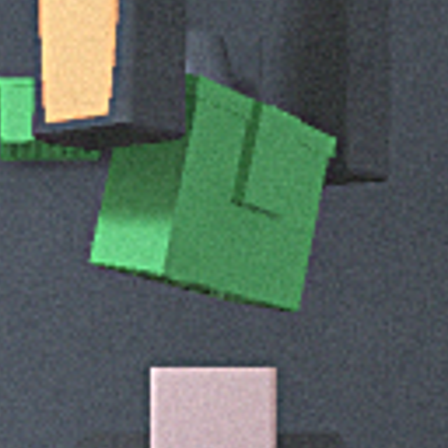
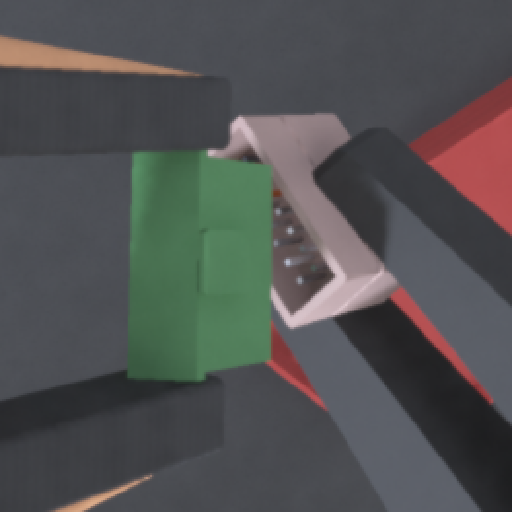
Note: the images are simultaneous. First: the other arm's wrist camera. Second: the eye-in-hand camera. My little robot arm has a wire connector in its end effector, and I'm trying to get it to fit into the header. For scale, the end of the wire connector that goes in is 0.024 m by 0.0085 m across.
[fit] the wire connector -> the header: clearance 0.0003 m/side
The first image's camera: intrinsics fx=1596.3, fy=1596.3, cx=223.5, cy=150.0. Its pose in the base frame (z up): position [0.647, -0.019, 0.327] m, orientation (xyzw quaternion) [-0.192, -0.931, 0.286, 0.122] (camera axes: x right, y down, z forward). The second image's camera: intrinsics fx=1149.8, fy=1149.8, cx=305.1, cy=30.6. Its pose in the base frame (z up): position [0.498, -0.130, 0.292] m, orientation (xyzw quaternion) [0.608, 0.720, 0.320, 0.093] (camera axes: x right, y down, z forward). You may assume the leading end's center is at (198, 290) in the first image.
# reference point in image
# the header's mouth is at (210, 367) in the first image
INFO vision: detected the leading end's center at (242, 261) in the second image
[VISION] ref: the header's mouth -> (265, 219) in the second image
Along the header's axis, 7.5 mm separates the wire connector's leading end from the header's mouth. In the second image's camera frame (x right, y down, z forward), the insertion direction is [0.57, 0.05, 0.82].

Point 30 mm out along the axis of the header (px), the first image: (210, 71)
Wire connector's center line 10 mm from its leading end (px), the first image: (218, 189)
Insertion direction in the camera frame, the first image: [0.00, 0.99, -0.13]
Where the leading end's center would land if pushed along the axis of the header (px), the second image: (277, 255)
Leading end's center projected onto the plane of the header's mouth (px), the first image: (198, 367)
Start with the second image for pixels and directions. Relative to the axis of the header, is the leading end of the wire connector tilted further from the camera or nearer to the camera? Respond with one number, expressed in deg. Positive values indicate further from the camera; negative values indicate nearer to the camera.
10.1
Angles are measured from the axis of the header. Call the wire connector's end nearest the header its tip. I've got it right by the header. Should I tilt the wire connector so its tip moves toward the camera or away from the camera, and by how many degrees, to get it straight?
Tip toward the camera, 10.1°
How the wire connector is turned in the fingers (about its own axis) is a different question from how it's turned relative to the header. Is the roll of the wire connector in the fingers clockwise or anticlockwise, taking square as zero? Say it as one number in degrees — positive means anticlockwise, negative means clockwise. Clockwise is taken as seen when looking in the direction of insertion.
4.3
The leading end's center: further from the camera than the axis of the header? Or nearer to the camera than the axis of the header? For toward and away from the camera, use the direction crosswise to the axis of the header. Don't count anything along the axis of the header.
Nearer
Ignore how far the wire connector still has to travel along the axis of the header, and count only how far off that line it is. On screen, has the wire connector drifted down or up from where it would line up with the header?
Down
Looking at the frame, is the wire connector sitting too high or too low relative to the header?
Too low
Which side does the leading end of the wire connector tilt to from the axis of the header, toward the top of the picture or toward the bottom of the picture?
Down
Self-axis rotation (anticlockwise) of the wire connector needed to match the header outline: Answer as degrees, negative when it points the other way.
35.5
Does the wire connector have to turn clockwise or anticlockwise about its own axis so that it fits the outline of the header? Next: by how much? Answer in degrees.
35.5 deg anticlockwise
